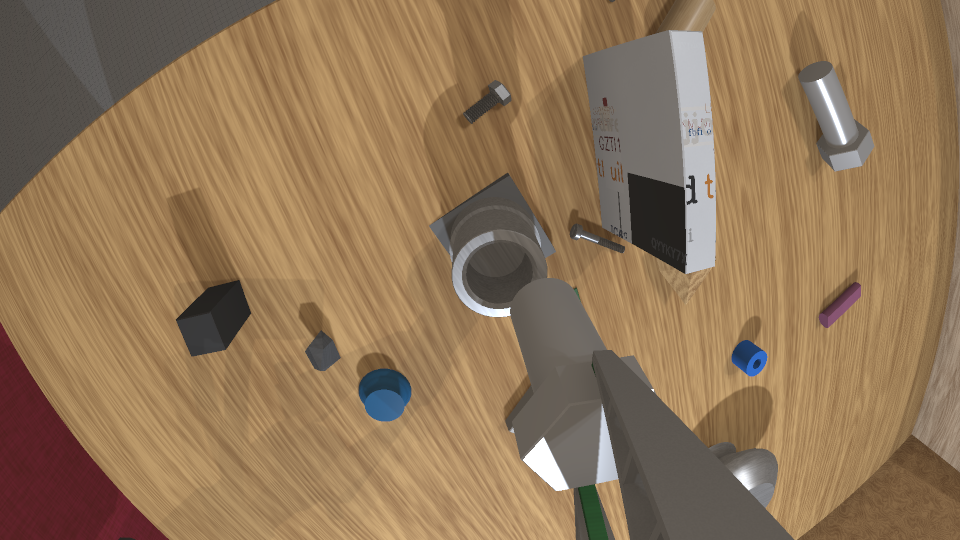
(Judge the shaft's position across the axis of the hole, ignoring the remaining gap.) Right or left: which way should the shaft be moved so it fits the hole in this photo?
left
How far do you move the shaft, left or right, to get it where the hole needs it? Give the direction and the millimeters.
16 mm left
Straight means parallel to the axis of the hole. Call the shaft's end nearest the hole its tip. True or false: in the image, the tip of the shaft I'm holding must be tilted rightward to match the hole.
True
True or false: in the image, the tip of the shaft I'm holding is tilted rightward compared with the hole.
False
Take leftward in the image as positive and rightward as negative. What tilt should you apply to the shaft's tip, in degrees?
-3.6°
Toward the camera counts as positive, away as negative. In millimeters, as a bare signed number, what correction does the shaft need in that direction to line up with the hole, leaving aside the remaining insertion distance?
11
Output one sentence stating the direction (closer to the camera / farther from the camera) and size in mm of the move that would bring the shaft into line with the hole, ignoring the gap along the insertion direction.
Move it 11 mm closer to the camera.
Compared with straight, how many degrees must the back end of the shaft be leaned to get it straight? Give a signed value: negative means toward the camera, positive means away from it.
-5.7°
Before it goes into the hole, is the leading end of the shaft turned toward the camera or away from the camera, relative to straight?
toward
